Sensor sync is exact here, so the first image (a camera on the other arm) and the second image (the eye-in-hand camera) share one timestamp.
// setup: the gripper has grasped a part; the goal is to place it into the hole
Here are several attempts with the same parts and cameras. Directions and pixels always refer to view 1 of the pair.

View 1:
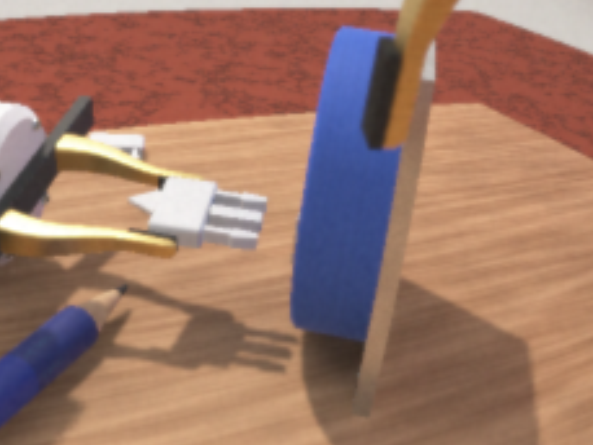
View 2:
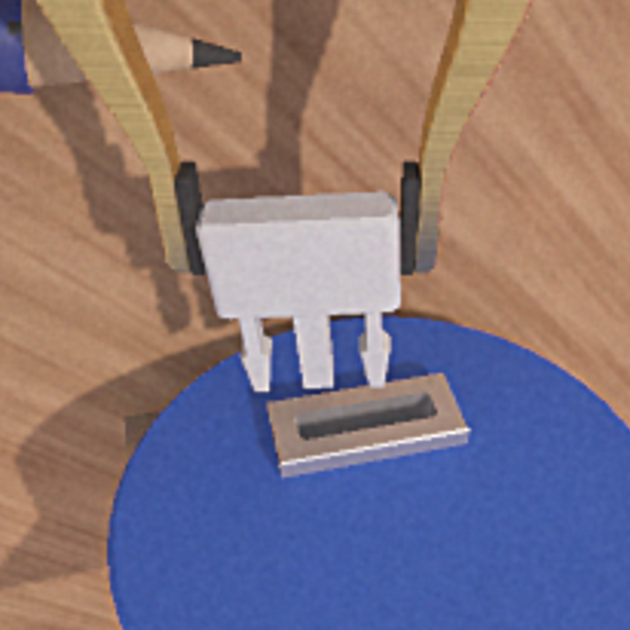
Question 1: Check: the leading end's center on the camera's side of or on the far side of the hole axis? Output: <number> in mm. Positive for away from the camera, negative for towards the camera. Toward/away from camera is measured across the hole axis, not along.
-8.3
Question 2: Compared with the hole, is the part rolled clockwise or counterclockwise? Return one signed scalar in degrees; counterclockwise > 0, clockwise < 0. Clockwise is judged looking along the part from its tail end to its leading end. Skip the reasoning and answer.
-13.3
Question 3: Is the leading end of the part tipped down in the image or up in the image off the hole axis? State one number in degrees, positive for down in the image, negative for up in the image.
-1.2
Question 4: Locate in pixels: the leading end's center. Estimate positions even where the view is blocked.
[261, 223]
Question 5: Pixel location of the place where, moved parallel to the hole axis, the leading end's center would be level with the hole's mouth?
[297, 229]

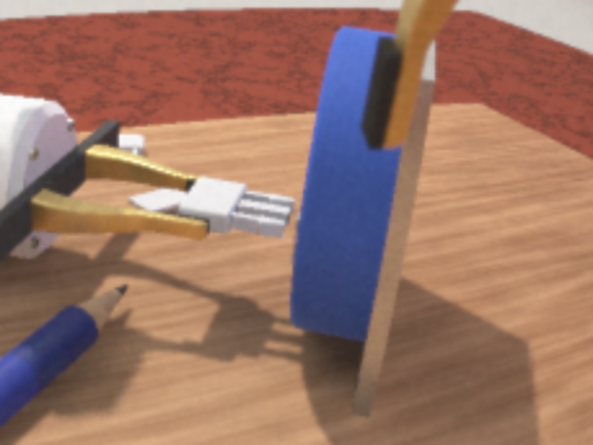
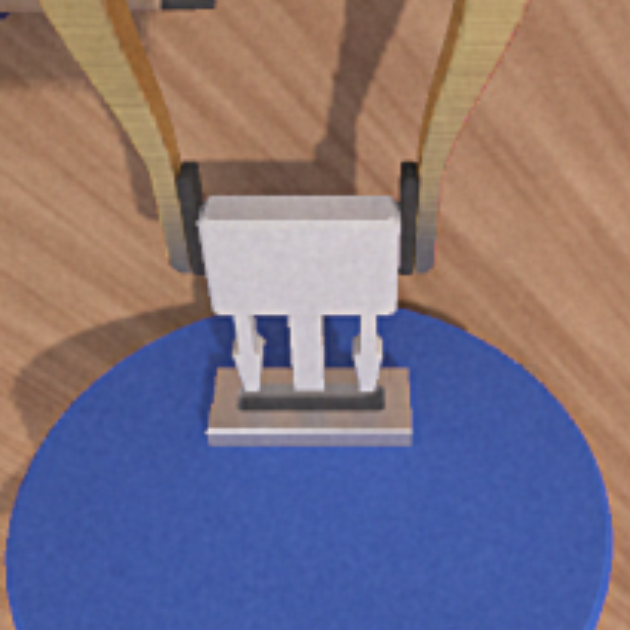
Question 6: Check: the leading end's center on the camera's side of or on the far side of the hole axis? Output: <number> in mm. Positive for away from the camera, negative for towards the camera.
0.0
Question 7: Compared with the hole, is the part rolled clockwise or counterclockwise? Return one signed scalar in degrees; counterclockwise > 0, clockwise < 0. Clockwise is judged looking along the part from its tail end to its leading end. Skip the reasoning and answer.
0.0
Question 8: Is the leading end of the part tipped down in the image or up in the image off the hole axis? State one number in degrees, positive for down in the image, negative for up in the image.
0.0
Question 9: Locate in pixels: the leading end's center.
[289, 218]
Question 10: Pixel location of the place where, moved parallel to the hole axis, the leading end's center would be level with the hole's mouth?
[301, 220]

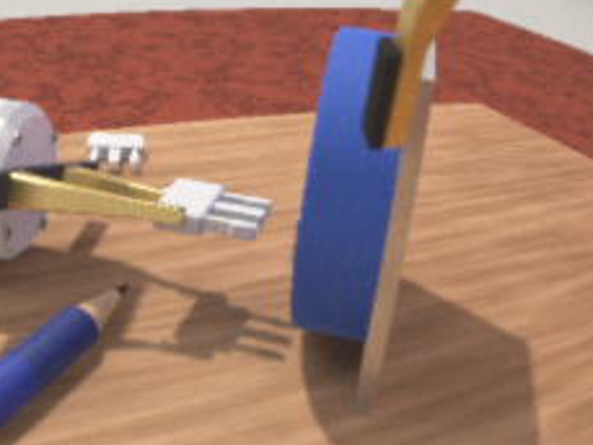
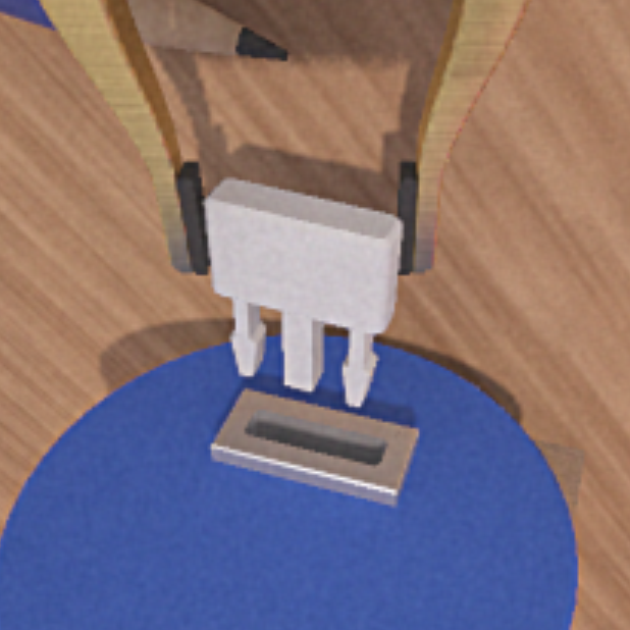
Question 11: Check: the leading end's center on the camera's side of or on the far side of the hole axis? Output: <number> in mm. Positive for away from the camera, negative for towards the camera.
-1.5
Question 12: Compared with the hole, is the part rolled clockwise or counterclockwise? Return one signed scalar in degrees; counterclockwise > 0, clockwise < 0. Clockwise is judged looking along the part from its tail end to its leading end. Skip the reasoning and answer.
-1.3
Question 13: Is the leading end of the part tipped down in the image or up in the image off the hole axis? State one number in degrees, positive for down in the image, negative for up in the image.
0.7
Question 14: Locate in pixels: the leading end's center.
[263, 220]
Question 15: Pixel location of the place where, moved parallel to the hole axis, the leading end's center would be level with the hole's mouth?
[300, 227]

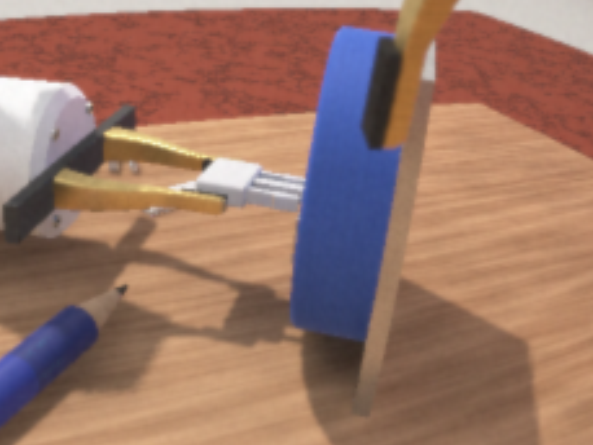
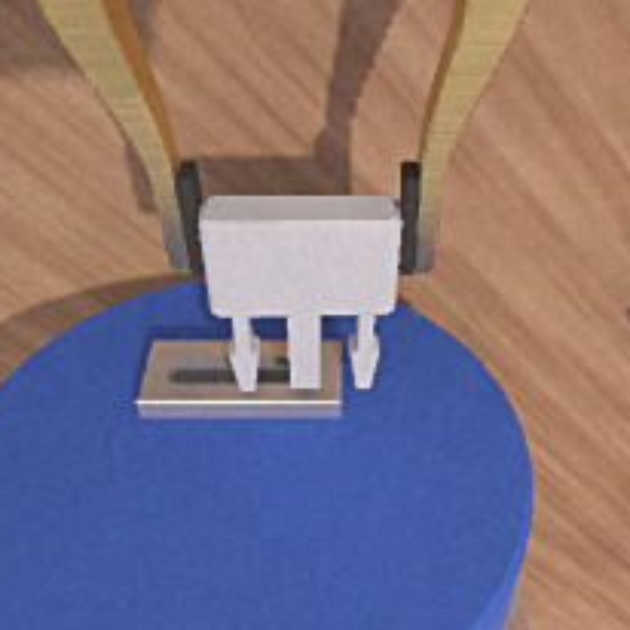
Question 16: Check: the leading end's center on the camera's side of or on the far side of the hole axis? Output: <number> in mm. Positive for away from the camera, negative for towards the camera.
9.4
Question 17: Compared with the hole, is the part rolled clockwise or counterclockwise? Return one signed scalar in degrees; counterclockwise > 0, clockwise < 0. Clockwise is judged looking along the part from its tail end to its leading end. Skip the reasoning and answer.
3.4
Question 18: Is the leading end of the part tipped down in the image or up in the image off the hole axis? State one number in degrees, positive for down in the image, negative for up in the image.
0.7
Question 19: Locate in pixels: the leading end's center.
[303, 195]
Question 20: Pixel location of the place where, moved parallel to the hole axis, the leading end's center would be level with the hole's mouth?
[308, 196]
